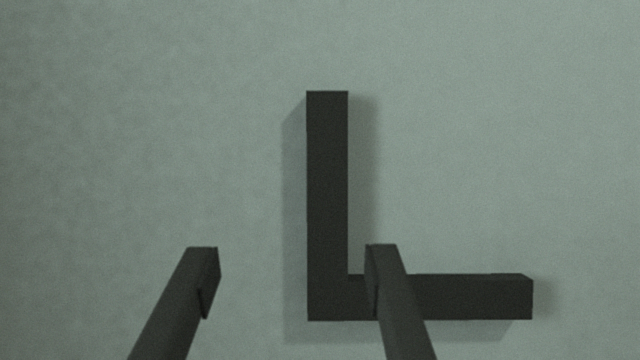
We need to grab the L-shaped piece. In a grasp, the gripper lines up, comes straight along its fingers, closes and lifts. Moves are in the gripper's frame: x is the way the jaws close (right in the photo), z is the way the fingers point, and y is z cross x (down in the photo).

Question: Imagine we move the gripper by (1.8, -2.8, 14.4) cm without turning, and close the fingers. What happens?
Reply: It's held firmly, and lifts cleanly.
